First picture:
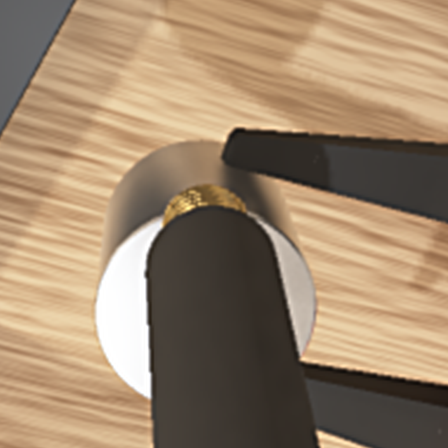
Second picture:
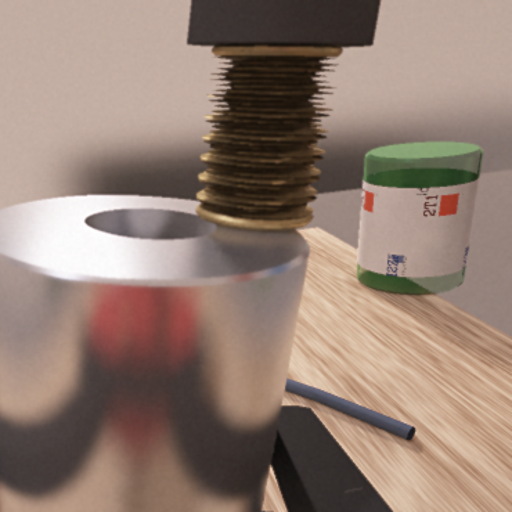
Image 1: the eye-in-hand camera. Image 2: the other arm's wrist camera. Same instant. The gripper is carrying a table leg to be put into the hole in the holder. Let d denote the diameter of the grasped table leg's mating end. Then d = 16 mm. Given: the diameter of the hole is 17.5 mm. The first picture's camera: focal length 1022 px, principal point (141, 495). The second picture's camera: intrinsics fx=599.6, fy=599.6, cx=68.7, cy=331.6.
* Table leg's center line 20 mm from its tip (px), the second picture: (274, 57)
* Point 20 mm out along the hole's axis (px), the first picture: (200, 349)
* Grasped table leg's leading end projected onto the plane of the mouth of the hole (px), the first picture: (204, 225)
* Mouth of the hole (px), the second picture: (149, 222)
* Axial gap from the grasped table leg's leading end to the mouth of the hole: 0.2 mm
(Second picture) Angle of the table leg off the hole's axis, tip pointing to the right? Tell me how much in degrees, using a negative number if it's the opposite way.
0
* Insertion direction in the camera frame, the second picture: [-0.02, 0.91, 0.41]
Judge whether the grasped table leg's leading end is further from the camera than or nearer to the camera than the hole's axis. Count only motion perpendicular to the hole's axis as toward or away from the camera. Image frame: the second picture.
Further
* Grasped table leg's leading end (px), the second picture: (252, 217)
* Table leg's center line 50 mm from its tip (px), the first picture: (221, 348)
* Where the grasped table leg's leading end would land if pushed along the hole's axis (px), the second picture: (251, 218)
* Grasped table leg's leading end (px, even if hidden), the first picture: (205, 226)
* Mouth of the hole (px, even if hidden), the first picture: (195, 302)
